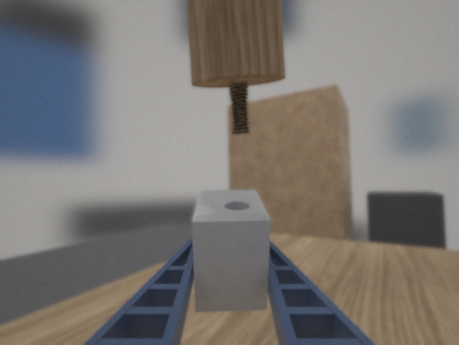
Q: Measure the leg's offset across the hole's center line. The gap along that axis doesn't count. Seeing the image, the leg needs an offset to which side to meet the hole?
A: The left
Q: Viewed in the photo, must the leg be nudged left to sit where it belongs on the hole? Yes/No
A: Yes
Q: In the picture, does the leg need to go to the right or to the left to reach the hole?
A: It needs to go to the left.
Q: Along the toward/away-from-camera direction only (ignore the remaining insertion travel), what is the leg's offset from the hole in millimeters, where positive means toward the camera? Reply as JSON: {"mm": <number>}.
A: {"mm": -8.4}
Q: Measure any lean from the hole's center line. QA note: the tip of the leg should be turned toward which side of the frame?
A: Left
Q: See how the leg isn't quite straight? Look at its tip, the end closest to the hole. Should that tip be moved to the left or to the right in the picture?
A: Left
